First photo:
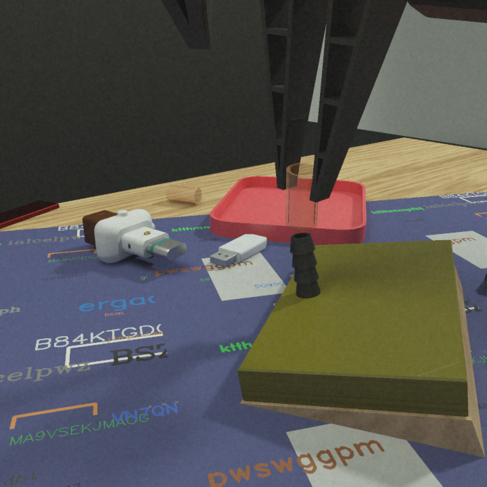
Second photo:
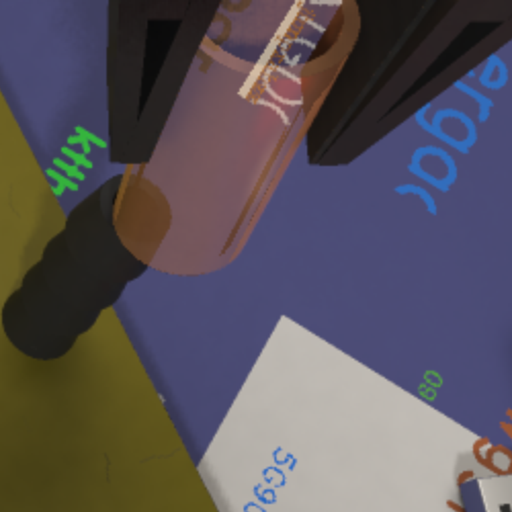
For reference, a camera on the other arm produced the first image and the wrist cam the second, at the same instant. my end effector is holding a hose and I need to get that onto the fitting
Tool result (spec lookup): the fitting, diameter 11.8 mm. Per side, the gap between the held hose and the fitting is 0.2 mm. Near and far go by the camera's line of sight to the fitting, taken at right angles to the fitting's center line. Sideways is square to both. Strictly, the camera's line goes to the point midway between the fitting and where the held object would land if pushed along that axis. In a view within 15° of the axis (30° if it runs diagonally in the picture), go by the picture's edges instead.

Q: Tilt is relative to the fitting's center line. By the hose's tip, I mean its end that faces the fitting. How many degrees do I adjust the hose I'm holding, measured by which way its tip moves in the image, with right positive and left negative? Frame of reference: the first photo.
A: 9°
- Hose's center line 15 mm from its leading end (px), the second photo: [223, 117]
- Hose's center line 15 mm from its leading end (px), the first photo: [302, 193]
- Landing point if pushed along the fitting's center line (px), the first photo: [302, 232]
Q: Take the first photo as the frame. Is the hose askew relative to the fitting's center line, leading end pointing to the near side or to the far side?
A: Far side
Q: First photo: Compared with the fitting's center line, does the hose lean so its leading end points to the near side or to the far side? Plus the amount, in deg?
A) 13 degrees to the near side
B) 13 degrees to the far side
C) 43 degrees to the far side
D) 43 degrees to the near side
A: B
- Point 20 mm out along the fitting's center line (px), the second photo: [238, 85]
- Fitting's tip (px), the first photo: [300, 235]
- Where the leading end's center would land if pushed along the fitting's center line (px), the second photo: [158, 244]
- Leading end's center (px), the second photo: [180, 220]
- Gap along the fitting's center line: 4.8 mm
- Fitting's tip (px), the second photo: [136, 207]
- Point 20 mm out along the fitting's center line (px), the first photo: [295, 193]
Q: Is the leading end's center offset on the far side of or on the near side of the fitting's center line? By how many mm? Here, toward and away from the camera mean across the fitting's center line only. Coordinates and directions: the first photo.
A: 5.0 mm to the far side
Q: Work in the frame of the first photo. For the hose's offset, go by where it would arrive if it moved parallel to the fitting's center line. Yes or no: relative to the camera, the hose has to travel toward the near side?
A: Yes
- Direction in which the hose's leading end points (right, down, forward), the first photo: [0.02, 0.85, 0.53]
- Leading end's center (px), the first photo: [301, 222]
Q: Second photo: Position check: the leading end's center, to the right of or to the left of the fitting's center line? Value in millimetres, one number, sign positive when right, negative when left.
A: 4.7
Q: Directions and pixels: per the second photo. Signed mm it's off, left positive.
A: -4.7 mm
